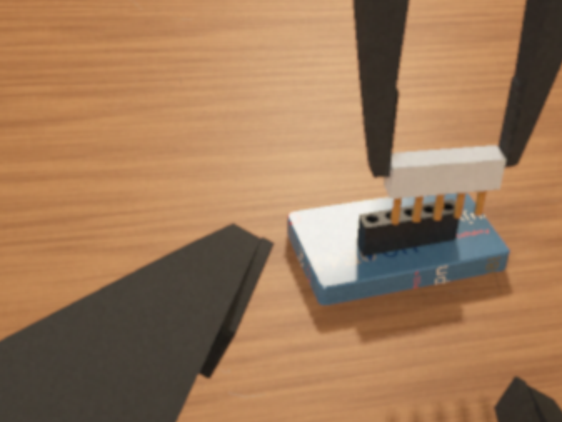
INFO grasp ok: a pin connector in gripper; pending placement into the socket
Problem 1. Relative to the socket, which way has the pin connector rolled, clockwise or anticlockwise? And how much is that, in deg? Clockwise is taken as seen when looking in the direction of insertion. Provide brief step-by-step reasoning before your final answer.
Across its lower end, its midline runs from (390, 221) to (481, 213)
Matched to the socket, that would run from (392, 225) to (479, 210)
So it's rolled about 6° clockwise
Answer: Clockwise, 6°
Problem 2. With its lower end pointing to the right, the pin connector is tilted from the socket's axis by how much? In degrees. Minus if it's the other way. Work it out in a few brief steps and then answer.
Lower end at (436, 217)
20 mm back along its center line: (444, 172)
If it were straight, that would be at (444, 172)
The difference has a component of 0.0 px to the right
At about 2.85 px/mm, that's 0.0 / 2.85 = 0.0 mm
Its upper end leans asin(0.0 / 20) = 0° that way
Answer: 0
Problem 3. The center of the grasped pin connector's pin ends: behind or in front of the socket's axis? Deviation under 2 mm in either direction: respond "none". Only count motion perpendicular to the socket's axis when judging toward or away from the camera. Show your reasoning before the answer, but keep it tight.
Lower end at (436, 217), socket at (410, 212)
Gap along the axis ≈ 13.2 mm
Pushed straight in, it lands at (432, 245)
Its miss has a component of 29.2 px toward the viewer
Scale that way ≈ 1.6 px/mm
Offset = 29.2 / 1.6 = 18.2 mm
Answer: In front
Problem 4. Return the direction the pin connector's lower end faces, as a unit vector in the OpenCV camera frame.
[-0.09, 0.79, 0.61]
